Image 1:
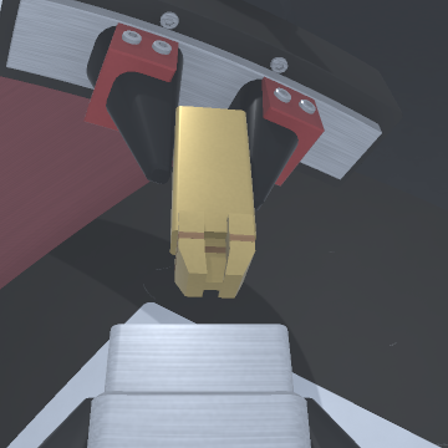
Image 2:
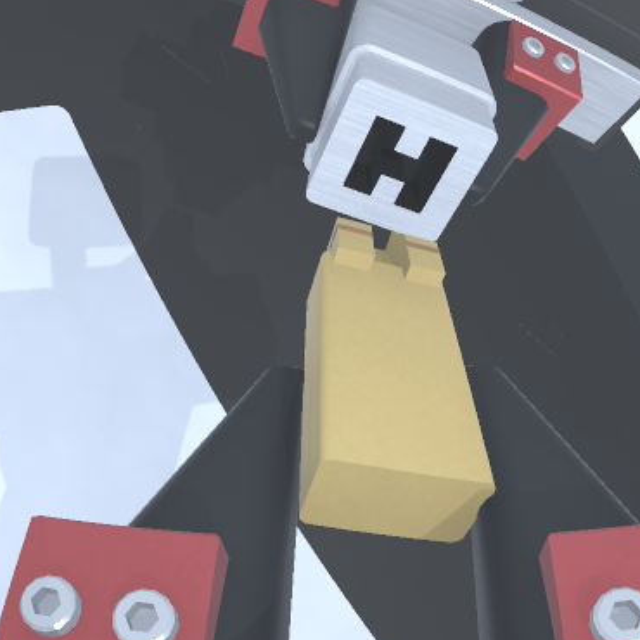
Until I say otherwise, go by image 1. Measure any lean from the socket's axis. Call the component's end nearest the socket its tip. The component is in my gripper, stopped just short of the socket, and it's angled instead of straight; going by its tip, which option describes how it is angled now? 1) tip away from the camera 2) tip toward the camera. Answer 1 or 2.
1

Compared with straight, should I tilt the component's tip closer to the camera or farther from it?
Closer to the camera.

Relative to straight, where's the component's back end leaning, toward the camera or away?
It's leaning toward the camera.

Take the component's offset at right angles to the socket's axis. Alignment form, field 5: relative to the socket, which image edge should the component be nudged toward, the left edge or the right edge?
Left edge

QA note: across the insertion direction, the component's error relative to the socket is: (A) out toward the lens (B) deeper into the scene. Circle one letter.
B

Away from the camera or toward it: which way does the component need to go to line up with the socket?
toward
